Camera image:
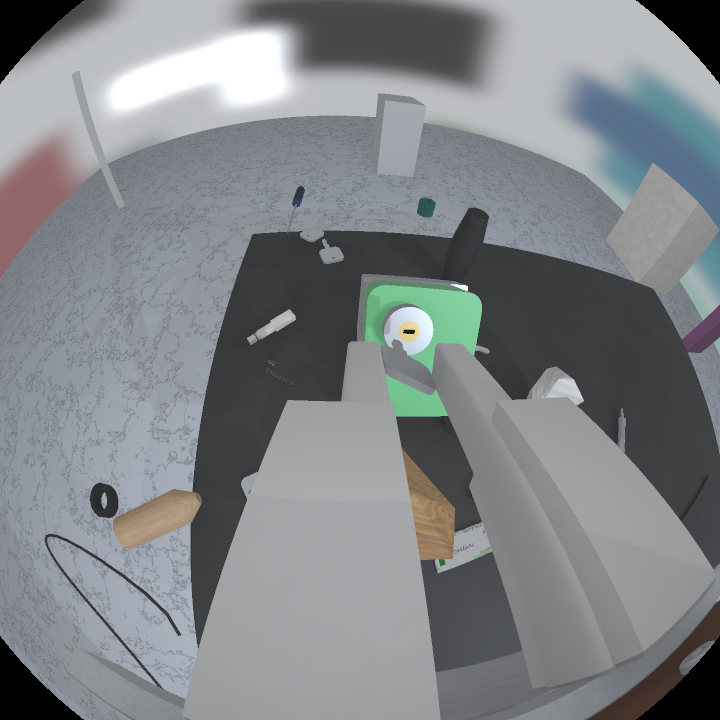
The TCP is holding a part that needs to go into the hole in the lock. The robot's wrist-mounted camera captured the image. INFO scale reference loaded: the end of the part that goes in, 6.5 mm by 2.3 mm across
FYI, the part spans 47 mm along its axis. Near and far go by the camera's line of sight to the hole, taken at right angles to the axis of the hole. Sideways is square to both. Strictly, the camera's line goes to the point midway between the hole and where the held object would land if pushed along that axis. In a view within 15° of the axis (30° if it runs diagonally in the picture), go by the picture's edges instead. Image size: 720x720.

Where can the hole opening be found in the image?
(409, 331)
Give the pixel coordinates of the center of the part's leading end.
(397, 341)
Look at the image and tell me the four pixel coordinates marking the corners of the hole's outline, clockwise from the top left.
(403, 329), (415, 329), (414, 334), (403, 333)
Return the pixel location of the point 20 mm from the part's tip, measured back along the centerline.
(402, 356)
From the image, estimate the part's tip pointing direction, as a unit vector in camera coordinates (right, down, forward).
[0.00, -0.39, 0.92]
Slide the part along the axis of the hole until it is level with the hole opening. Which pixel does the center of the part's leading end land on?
(394, 335)
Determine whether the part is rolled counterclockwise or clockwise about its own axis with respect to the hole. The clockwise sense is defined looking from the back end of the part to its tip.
clockwise
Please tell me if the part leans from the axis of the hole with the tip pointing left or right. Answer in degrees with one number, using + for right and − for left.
2
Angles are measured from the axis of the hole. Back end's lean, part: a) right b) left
b
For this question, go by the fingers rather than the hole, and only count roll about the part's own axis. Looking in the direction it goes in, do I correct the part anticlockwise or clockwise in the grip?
anticlockwise
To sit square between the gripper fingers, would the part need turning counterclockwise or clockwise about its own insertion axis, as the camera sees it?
Counterclockwise
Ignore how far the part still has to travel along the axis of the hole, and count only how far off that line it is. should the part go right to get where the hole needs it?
yes
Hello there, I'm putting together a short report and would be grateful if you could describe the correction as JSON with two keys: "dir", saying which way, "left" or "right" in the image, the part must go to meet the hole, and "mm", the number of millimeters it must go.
{"dir": "right", "mm": 8.6}
